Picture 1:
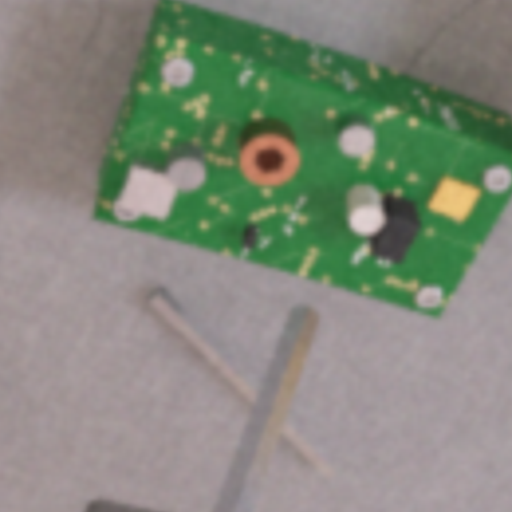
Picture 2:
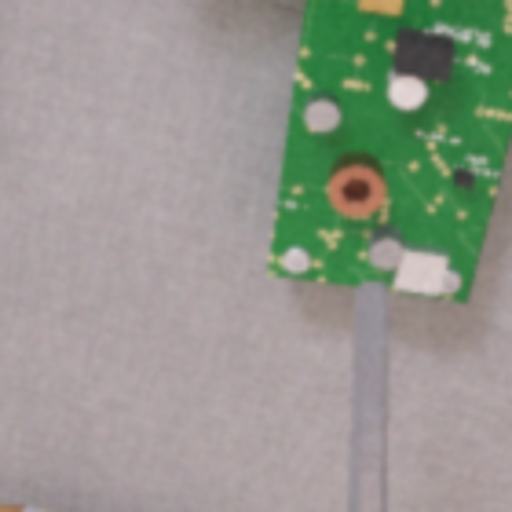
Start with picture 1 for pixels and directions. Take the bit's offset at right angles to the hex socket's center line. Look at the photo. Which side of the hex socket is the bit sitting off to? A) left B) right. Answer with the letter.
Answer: B
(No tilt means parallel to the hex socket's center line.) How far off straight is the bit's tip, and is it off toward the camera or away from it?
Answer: 6.2°, away from the camera
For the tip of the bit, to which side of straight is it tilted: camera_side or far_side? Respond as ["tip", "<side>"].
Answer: ["tip", "far_side"]
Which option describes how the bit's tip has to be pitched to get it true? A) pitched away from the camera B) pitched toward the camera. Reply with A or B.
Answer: B
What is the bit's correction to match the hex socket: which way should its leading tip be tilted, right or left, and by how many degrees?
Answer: Left, 14.8 degrees
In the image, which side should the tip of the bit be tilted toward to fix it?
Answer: Left
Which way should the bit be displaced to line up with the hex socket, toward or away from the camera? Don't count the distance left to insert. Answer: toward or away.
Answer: toward
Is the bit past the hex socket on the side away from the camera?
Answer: Yes
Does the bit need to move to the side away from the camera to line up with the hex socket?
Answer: No
